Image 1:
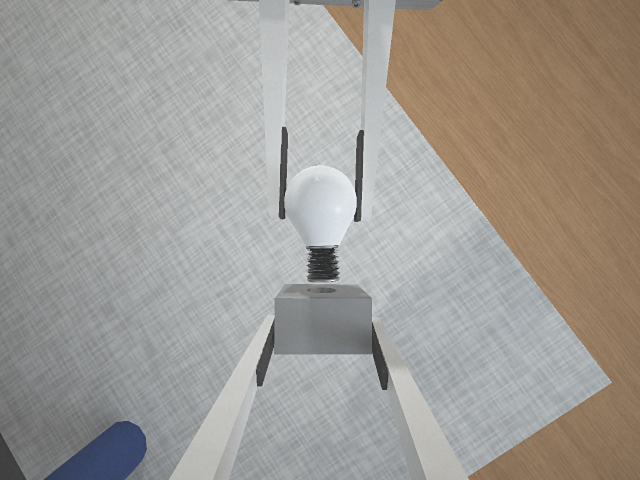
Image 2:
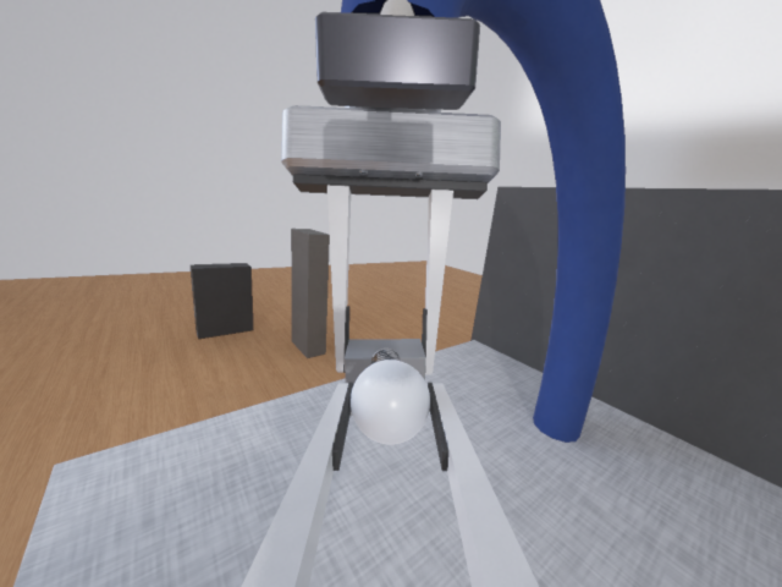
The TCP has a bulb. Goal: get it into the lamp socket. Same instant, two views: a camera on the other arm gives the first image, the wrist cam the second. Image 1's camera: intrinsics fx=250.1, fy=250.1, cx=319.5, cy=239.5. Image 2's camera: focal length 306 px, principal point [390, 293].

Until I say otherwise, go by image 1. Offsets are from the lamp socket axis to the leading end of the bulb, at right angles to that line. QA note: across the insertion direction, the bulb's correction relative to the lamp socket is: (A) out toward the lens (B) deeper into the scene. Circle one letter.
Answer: B

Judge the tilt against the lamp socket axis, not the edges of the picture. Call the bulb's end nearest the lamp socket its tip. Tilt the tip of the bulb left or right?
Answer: Left

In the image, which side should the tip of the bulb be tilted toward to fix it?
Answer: Left

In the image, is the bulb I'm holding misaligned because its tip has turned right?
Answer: Yes
